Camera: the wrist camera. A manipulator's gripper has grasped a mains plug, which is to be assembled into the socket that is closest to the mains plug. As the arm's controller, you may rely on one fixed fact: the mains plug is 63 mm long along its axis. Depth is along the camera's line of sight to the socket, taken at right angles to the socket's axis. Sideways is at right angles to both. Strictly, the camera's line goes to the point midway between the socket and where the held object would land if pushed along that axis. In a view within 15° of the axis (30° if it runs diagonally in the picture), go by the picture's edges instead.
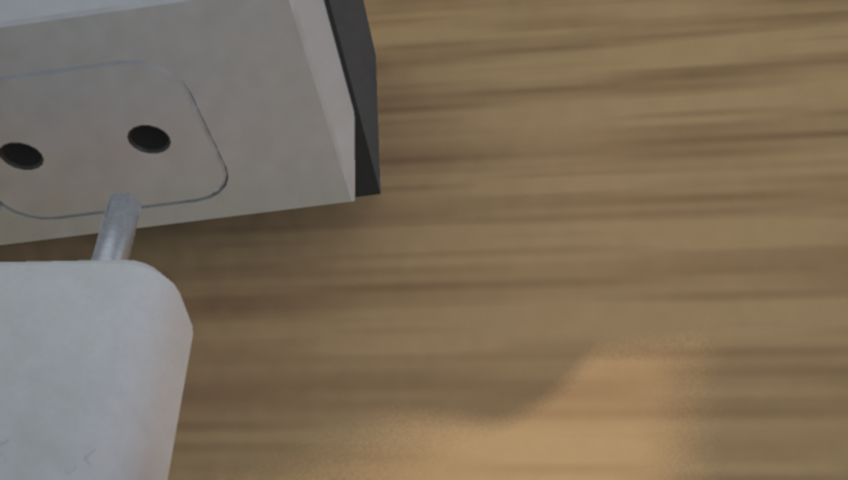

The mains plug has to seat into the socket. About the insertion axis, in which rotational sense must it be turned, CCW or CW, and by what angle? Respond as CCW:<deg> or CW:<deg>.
CCW:7
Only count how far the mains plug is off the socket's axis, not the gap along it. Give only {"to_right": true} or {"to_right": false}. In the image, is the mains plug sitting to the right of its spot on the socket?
{"to_right": false}
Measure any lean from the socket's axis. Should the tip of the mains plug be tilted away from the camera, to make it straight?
No
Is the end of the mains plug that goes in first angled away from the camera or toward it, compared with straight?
away
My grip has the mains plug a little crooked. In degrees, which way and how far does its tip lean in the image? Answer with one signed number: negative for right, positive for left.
-3°
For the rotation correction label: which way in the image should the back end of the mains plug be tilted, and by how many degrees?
Right, 3°
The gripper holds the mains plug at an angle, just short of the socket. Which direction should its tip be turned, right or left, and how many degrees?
Left, 3 degrees
